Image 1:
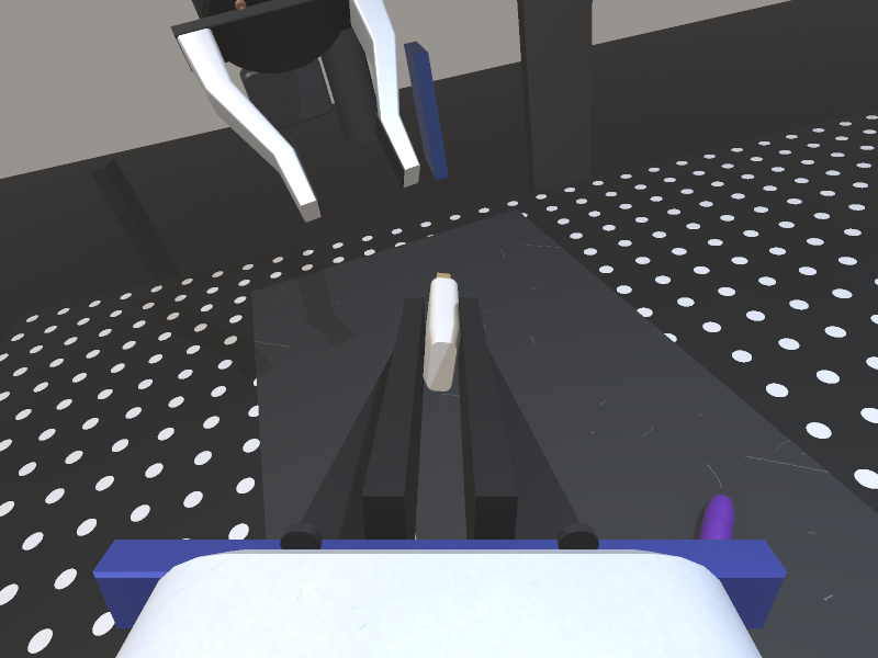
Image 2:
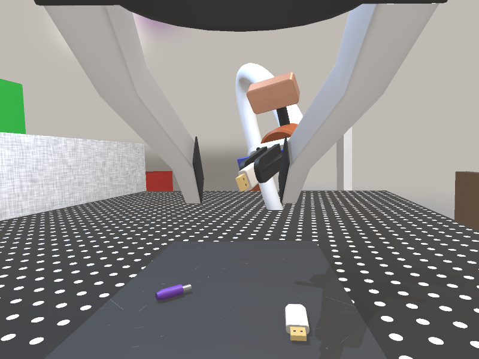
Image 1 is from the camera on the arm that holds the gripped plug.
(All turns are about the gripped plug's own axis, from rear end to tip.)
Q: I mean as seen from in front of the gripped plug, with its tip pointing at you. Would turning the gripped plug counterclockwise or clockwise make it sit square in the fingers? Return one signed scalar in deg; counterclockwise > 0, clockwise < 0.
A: -7

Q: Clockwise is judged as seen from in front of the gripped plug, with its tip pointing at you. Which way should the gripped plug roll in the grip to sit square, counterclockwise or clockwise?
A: clockwise

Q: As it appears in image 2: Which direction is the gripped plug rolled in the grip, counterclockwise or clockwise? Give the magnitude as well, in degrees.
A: counterclockwise, 7 degrees

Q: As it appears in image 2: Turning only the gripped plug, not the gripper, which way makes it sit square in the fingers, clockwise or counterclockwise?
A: clockwise
